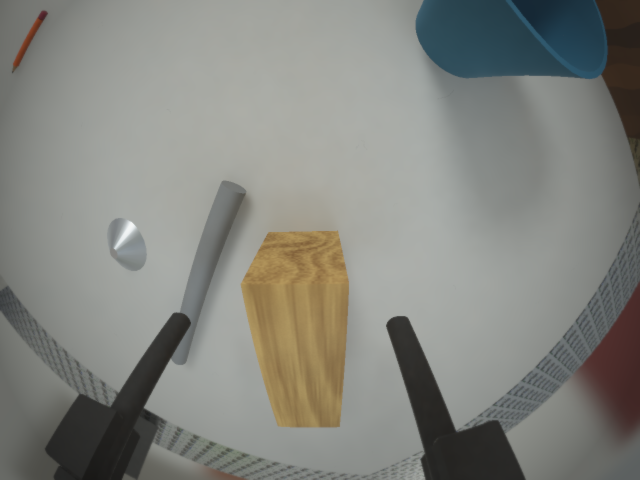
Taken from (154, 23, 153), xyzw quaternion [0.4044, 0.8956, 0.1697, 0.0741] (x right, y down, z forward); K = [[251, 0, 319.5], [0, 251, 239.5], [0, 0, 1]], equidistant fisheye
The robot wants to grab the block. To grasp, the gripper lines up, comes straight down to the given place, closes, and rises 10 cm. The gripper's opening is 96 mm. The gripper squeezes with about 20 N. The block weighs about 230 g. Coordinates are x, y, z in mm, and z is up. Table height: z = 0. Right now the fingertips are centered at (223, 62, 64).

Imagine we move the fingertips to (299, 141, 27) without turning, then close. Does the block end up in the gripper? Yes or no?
No

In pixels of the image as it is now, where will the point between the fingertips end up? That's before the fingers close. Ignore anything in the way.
(309, 391)

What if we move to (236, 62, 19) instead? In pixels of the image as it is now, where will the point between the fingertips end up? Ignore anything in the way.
(279, 290)

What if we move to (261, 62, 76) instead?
(237, 378)
